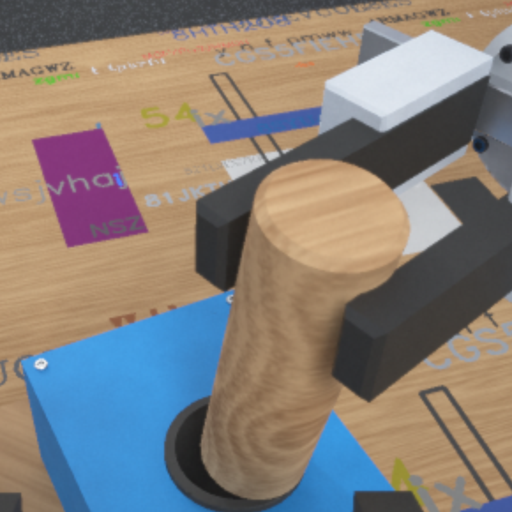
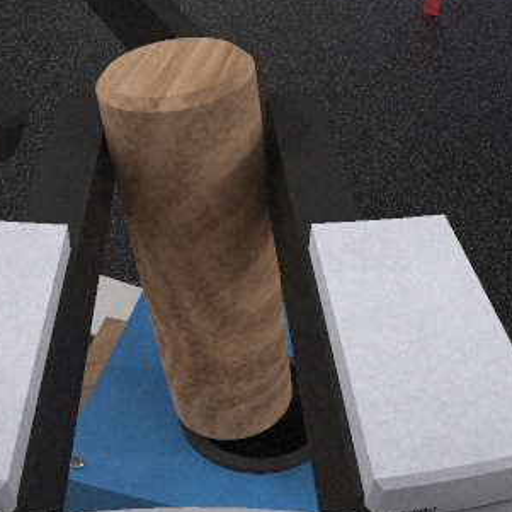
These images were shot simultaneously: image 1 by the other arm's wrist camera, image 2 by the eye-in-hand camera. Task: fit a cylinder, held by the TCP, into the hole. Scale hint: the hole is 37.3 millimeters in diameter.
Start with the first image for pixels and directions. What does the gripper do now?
Swing the cylinder's upper end 6 deg left and 6 deg farther from the camera, pivoting on its bottom. Shift the cylinder 5.4 mm left and 4.6 mm farther from the camera. Then slide it straight in.
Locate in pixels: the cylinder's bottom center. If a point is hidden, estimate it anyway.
(253, 453)
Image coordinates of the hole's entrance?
(235, 446)
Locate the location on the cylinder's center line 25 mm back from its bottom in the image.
(267, 409)
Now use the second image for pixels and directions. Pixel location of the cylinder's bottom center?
(233, 398)
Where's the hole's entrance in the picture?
(258, 405)
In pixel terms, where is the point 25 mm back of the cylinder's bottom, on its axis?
(222, 338)
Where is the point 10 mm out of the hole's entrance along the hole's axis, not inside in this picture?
(260, 383)
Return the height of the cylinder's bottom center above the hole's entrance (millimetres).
3.8
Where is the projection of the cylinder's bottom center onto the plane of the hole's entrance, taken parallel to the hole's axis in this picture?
(232, 406)
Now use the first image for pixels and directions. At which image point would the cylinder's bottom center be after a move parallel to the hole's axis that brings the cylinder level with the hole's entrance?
(252, 460)
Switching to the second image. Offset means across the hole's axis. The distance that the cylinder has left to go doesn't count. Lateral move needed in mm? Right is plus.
7.0 mm
